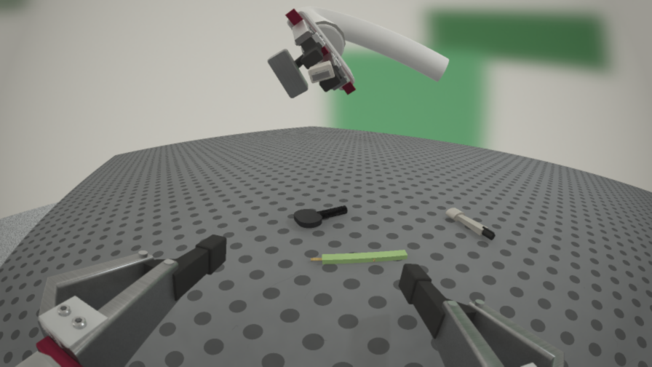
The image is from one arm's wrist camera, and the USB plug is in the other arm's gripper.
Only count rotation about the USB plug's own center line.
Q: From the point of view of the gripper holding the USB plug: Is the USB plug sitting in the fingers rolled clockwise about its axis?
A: No

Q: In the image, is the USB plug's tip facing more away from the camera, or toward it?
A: Toward
